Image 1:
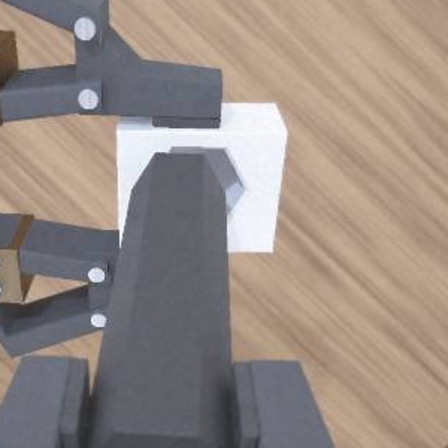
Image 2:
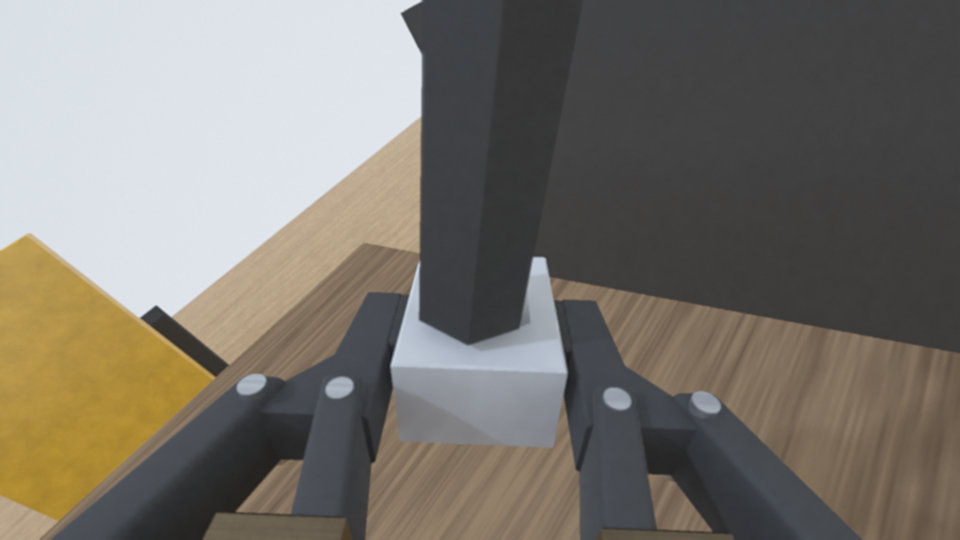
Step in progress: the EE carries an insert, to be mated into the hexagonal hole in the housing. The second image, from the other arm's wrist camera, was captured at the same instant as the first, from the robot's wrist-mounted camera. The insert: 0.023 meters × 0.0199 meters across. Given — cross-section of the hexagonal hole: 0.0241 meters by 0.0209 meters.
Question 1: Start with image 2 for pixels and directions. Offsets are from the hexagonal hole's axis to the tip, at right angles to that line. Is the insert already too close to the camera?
Yes

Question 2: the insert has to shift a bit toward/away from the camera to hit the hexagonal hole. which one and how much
away, 5 mm

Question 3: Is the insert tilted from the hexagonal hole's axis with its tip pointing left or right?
left

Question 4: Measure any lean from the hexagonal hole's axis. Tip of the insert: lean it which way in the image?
Right

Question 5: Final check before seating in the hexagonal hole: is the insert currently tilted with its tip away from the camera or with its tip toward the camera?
It is tilted with its tip 2.7° away from the camera.

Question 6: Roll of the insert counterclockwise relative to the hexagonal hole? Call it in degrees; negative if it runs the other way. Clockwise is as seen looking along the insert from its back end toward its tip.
0.0

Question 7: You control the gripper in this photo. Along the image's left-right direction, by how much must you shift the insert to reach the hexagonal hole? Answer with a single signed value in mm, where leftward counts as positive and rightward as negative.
-1 mm
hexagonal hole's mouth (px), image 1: [197, 191]
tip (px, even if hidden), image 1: [178, 190]
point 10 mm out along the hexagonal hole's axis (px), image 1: [198, 209]
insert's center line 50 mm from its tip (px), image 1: [168, 318]
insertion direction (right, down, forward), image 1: [0.03, -0.57, 0.82]
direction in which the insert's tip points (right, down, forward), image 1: [0.07, -0.62, 0.78]
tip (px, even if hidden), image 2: [470, 307]
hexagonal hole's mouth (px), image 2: [476, 302]
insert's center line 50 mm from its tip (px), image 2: [497, 39]
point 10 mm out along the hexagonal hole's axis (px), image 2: [477, 263]
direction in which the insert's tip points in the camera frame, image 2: [-0.09, 0.81, 0.58]
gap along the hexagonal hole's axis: 2 mm
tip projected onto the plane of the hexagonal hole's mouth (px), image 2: [470, 315]
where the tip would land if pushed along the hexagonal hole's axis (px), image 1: [178, 186]

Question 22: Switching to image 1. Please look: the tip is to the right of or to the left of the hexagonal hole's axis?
left
